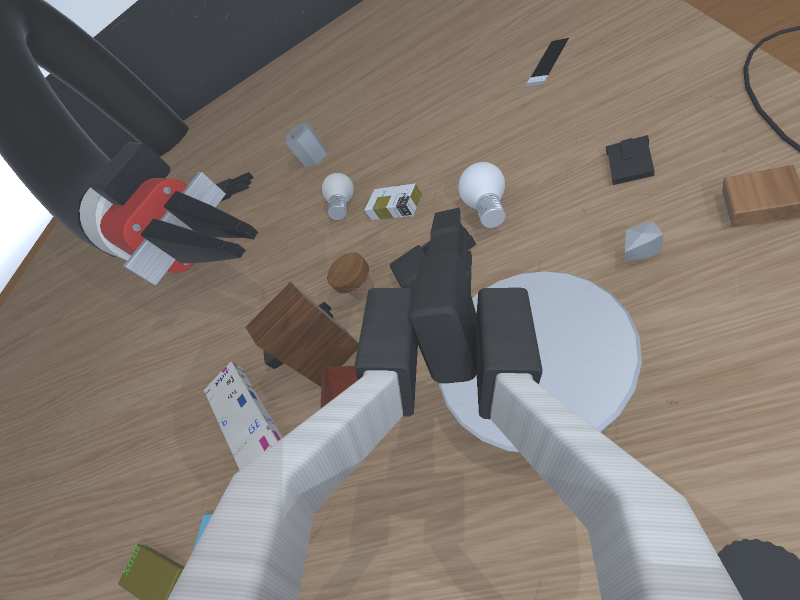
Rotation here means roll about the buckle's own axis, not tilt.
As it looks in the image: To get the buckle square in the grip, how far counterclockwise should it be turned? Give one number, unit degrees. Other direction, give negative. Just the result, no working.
-14
